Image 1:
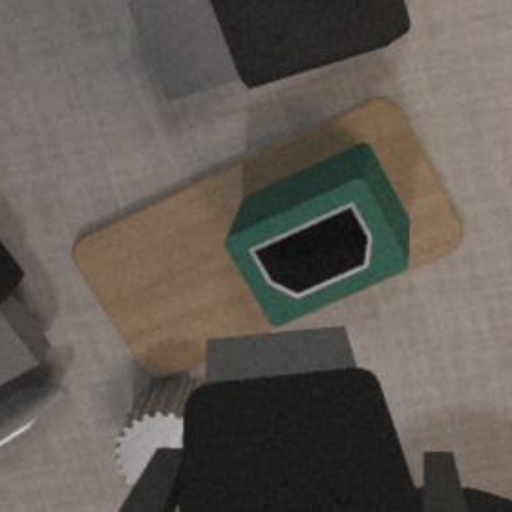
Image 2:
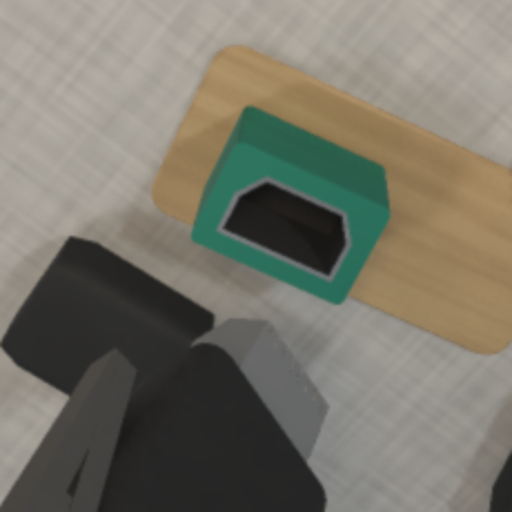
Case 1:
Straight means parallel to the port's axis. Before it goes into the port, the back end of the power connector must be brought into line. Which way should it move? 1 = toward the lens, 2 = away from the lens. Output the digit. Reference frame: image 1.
2

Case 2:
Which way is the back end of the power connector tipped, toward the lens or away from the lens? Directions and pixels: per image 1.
Toward the lens

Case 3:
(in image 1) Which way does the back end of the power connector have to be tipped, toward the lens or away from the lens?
Away from the lens

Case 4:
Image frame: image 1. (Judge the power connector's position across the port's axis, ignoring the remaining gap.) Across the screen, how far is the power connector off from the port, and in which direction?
2.5 mm to the left

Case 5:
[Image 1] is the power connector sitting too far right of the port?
no

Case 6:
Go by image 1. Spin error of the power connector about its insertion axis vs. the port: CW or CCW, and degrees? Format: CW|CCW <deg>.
CW 27

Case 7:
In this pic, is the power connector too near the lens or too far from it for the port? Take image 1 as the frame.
Too near

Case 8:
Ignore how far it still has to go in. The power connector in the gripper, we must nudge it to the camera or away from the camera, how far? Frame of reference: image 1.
Away from the camera, 3.0 mm.

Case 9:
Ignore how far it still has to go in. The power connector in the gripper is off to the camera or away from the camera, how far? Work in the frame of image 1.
To the camera, 3.0 mm.

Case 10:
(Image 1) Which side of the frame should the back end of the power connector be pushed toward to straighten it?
Left

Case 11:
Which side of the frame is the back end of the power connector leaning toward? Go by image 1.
Right

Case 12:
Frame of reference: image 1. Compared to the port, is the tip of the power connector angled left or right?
Left.
